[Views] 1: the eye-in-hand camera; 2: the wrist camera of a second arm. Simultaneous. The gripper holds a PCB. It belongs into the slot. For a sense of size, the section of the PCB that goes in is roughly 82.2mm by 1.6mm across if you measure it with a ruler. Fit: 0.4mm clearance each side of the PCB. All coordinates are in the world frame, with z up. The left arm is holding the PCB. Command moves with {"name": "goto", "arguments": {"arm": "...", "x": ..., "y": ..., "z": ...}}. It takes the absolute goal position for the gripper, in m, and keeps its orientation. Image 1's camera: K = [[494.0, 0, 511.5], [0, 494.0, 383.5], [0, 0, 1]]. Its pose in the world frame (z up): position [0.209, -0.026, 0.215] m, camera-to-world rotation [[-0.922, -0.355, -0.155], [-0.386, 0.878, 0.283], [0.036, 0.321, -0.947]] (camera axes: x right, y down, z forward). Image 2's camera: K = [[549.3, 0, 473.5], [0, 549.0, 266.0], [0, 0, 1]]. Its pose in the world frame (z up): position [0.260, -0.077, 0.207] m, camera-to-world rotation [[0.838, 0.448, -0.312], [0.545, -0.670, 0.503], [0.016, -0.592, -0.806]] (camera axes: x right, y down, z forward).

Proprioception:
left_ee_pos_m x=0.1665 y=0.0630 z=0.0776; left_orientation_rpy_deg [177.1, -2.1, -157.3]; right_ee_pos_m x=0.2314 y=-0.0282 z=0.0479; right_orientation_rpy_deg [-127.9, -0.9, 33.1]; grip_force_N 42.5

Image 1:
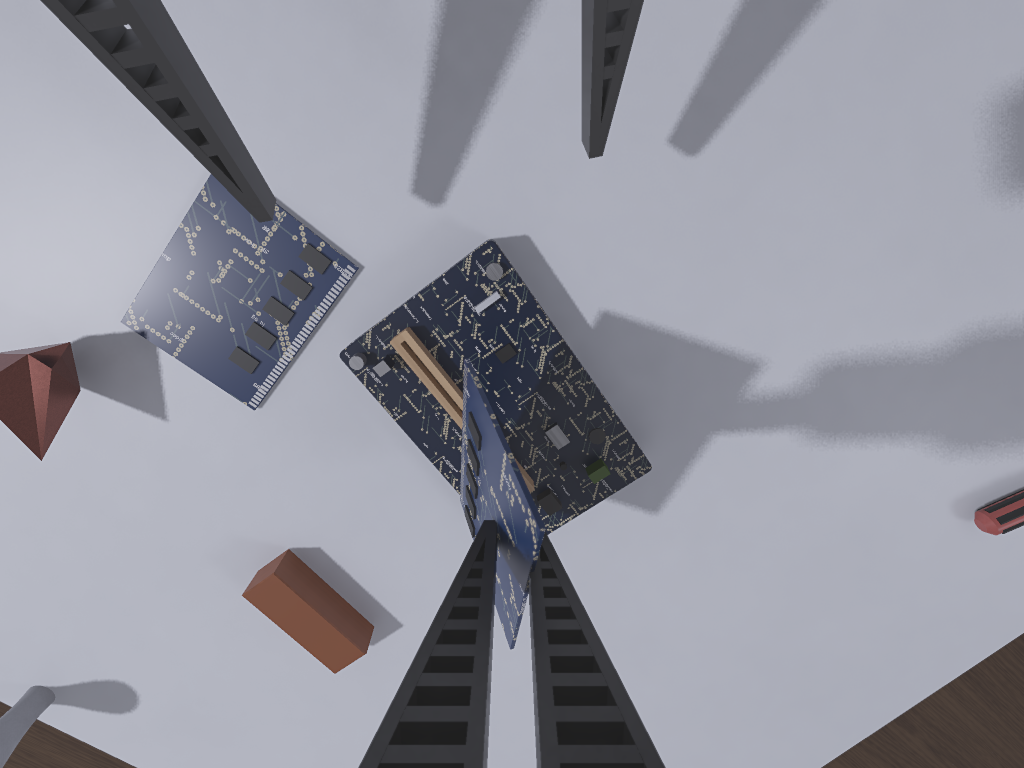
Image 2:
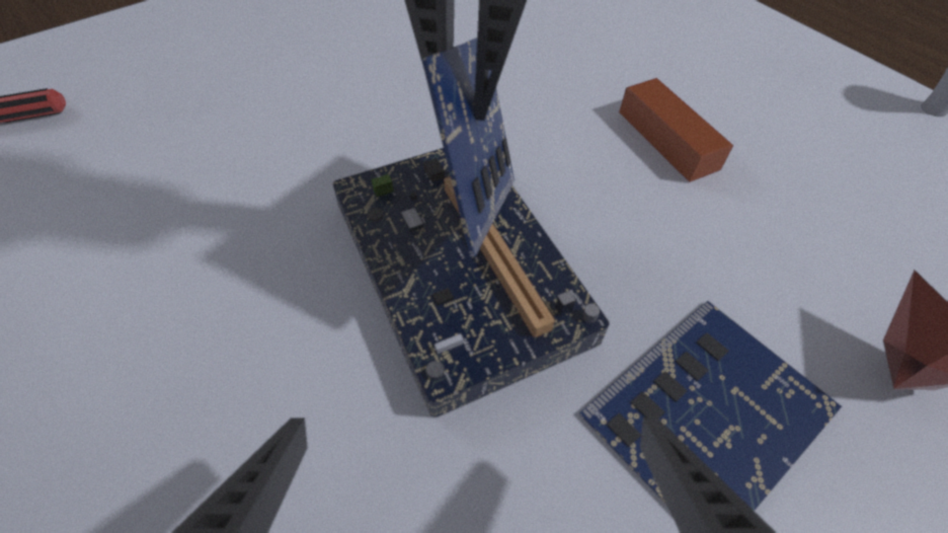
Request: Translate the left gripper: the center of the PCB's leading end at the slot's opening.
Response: {"name": "goto", "arguments": {"arm": "left", "x": 0.1664, "y": 0.0632, "z": 0.0580}}
